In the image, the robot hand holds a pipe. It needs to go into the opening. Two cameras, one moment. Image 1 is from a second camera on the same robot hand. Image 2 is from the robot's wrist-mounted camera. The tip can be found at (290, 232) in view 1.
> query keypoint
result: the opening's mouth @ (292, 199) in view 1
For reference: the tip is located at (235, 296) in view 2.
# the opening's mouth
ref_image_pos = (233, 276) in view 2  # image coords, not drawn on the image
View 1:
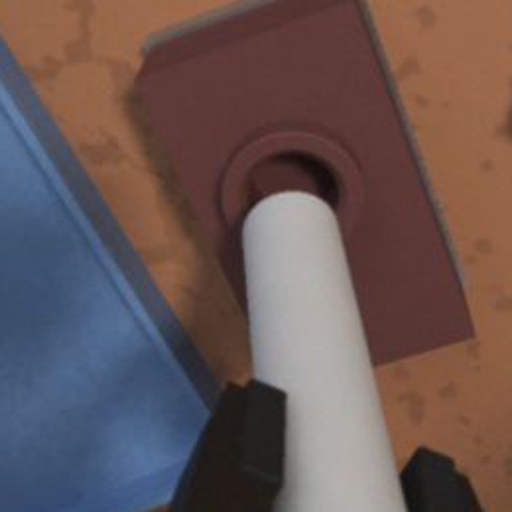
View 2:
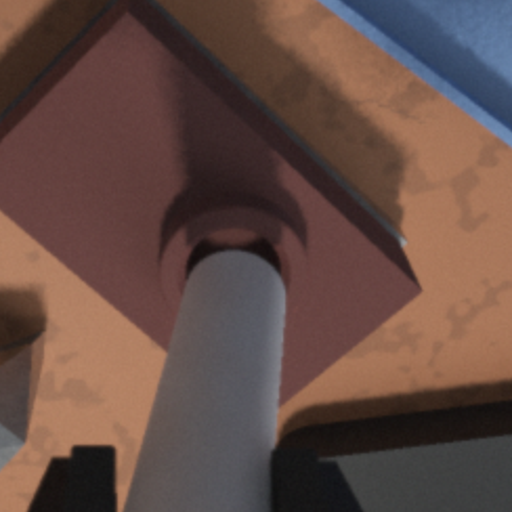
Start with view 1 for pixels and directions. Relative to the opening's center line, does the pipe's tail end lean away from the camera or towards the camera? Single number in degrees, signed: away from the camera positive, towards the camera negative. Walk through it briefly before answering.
If it were straight, the pipe would be seen about 29° from end-on
It's seen about 34° from end-on
Its tail end leans 34 - 29 = 5° away from the camera, so its tip points towards the camera
Final answer: 5
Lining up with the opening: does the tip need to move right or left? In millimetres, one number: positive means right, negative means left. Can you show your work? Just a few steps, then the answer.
Tip at (290, 232), opening at (292, 199)
Gap along the axis ≈ 11.3 mm
Pushed straight in, it lands at (291, 206)
Its miss has a component of 1.2 px left
Scale that way ≈ 4.82 px/mm
Offset = 1.2 / 4.82 = 0.2 mm
Final answer: 0.2
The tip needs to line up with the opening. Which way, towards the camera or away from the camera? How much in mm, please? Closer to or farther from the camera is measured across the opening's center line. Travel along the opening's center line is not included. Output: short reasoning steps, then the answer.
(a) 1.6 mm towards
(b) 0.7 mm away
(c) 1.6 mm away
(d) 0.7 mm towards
View 1: tip at (290, 232), opening at (292, 199)
View 2: tip at (235, 296), opening at (233, 276)
Let g be the gap along the axis, d the offset away from view 1's camera, and s the offset to the right in view 1
s ≈ -0.2 mm
In view 1 it looks 6.5 mm out along the axis: 0.45 g + 0.89 d = 6.5
In view 2 it looks 3.9 mm out along the axis: 0.47 g - 0.85 d + 0.23 s = 3.9
Solving: g = 11.3 mm, d = 1.6 mm
Final answer: a
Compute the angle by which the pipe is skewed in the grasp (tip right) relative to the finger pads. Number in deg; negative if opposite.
-8
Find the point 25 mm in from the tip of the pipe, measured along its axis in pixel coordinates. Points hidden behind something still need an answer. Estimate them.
(303, 312)
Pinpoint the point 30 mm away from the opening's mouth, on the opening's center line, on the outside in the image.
(290, 274)
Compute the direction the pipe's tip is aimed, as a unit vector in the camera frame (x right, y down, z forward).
[-0.08, -0.49, 0.87]
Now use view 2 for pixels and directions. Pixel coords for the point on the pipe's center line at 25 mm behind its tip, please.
(223, 364)
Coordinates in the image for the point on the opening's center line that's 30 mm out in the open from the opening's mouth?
(243, 357)
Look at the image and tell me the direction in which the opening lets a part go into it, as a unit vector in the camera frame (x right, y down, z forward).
[0.04, -0.37, 0.93]
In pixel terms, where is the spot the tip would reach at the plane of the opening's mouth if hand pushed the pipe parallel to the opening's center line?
(231, 268)
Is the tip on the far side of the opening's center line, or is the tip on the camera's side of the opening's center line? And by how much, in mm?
camera's side, 1.6 mm
